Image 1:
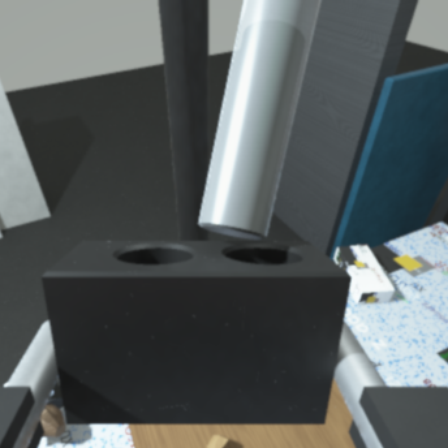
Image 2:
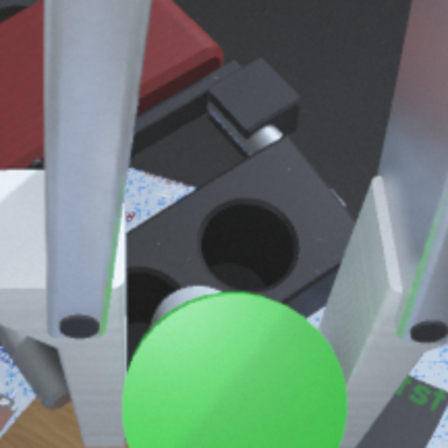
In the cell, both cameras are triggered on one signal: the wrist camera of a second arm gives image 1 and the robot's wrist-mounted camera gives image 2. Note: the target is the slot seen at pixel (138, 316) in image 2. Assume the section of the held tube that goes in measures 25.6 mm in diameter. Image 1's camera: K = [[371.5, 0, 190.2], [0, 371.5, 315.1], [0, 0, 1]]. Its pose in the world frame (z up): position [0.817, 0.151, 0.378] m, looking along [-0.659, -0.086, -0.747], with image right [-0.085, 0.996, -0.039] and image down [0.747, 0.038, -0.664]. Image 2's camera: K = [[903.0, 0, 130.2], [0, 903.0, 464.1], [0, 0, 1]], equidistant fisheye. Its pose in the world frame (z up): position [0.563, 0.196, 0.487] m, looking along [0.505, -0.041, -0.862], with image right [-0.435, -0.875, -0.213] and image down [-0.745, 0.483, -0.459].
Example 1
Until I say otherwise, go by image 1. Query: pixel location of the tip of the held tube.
[231, 233]

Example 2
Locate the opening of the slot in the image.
[263, 252]

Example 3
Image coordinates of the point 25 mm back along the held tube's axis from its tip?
[246, 164]

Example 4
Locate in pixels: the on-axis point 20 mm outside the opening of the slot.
[268, 191]

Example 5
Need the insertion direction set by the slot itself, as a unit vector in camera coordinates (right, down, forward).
[0.00, 0.91, 0.41]

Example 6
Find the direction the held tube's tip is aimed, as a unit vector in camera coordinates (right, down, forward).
[-0.20, 0.97, 0.14]

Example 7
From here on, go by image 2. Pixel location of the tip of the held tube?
[197, 334]

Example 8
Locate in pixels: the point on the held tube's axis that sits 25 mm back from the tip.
[202, 342]

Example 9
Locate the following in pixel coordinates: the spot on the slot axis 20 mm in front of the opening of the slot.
[137, 294]

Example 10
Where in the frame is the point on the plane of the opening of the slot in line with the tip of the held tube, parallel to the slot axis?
[197, 337]

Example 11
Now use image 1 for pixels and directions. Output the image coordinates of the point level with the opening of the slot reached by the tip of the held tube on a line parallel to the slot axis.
[231, 243]

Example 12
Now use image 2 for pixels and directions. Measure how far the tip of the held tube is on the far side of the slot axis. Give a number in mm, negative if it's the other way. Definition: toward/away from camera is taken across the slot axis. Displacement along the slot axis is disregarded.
-4.4

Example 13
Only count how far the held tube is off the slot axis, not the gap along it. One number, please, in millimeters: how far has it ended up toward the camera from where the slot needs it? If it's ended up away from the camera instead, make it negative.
+4.4 mm

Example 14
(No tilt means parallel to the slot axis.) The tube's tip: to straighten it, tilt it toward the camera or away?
Toward, by 19°.

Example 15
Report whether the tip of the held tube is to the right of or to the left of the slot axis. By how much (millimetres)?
16.5 mm right

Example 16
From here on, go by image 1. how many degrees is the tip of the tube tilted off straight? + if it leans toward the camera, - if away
+17°

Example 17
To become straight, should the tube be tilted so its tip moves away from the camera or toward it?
It should be tilted so its tip moves away from the camera.
